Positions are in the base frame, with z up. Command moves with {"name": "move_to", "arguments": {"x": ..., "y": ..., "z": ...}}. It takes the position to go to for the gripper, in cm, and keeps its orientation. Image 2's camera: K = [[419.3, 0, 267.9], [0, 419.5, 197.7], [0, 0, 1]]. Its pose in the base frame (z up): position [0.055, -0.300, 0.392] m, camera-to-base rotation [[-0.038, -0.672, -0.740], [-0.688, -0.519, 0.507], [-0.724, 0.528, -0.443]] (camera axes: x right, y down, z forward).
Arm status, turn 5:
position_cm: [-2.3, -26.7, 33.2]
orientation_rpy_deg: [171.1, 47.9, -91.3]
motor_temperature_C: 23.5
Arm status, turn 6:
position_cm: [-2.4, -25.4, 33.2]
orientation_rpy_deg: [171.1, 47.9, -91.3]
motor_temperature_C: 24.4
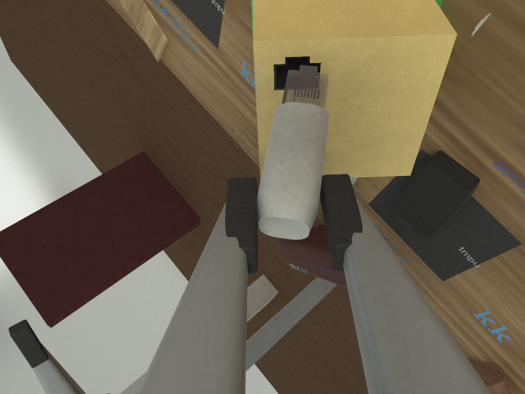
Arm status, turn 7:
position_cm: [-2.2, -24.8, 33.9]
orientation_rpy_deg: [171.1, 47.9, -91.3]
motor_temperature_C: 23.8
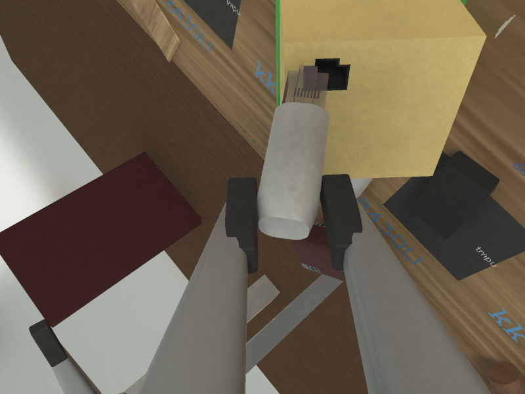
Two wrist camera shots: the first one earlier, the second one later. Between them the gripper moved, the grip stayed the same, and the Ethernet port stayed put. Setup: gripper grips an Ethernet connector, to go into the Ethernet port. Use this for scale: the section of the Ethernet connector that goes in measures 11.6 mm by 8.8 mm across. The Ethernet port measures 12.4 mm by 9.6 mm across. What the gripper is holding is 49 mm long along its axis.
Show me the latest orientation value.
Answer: [171.1, 47.9, -91.3]

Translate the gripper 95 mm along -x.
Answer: {"name": "move_to", "arguments": {"x": -11.7, "y": -24.8, "z": 33.9}}
